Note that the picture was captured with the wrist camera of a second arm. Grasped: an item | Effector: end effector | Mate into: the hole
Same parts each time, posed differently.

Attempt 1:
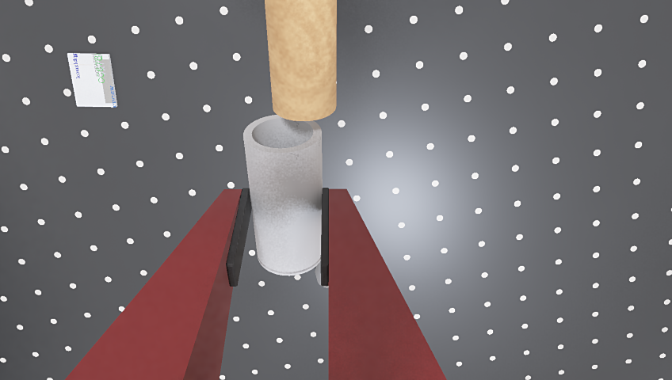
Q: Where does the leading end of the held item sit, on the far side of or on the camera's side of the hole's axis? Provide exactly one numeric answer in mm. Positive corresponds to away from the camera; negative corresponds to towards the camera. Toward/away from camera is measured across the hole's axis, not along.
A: -2.2
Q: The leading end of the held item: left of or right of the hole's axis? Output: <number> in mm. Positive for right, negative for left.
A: +5.8
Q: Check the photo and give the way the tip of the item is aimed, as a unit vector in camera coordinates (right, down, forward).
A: [0.00, 0.81, 0.59]

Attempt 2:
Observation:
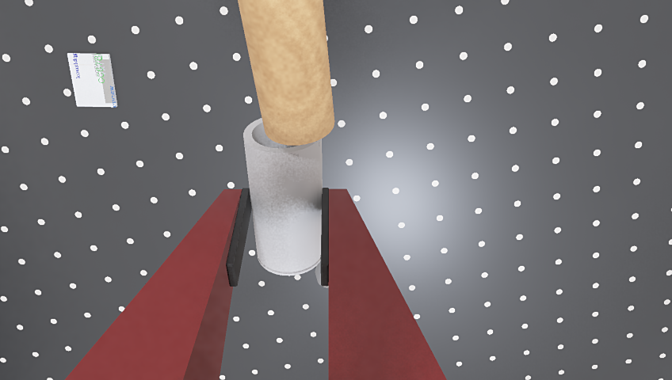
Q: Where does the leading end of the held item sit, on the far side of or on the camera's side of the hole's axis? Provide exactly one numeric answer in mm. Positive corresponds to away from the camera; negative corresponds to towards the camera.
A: -16.0
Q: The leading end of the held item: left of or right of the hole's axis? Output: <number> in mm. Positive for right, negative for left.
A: +4.1
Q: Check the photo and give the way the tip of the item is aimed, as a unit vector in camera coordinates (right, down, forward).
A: [0.08, 0.75, 0.65]

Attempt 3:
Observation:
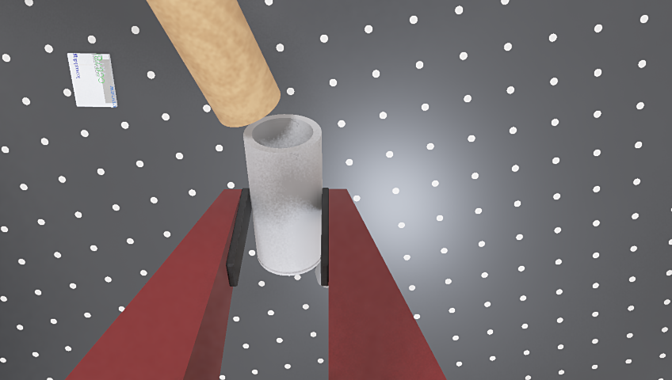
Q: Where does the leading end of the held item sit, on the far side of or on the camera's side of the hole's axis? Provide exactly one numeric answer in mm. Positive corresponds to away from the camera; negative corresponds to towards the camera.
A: -6.9
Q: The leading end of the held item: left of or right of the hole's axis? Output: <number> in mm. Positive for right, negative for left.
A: -7.5
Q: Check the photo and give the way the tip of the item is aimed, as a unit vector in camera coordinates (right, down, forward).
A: [0.31, 0.67, 0.68]

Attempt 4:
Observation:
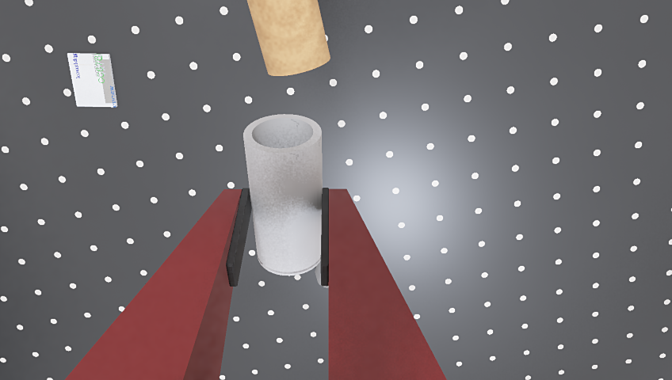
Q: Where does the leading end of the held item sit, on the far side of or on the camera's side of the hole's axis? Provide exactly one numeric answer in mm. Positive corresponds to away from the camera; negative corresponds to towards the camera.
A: +2.3
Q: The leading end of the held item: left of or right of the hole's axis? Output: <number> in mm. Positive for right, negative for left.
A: +4.9
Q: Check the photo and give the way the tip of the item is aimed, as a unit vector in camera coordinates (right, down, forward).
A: [0.22, 0.86, 0.47]

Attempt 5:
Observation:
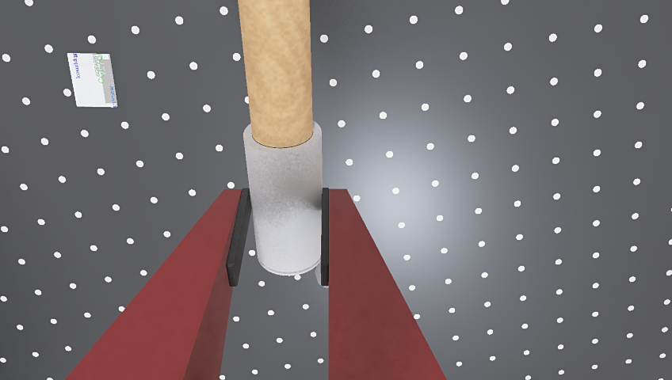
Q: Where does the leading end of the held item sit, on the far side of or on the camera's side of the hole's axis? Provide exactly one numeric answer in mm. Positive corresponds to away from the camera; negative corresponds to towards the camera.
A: 0.0
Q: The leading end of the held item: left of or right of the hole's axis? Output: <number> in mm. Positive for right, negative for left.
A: 0.0
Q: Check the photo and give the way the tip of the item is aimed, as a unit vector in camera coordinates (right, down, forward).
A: [0.00, 0.81, 0.59]

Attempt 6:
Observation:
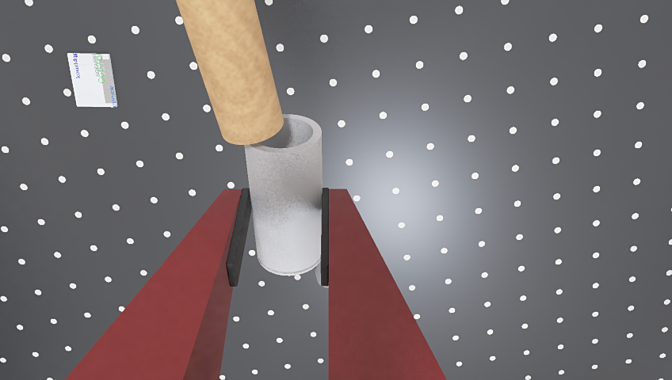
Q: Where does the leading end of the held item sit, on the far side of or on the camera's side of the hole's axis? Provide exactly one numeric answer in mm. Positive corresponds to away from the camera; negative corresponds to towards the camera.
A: -2.5
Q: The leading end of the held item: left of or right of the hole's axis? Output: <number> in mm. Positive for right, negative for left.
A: -7.3
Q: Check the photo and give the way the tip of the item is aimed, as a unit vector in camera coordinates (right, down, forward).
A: [0.15, 0.77, 0.63]

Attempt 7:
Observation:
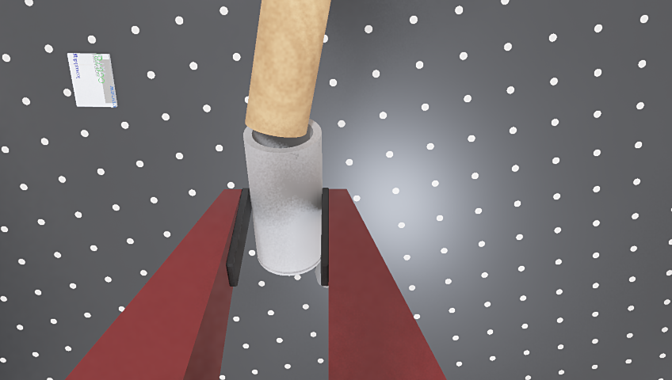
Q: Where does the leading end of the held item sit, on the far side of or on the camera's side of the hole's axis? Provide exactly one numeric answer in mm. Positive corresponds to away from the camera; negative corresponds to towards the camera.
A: -1.5
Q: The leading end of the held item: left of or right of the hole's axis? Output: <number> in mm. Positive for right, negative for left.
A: -1.5
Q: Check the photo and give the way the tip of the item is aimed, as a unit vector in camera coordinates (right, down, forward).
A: [-0.20, 0.91, 0.37]
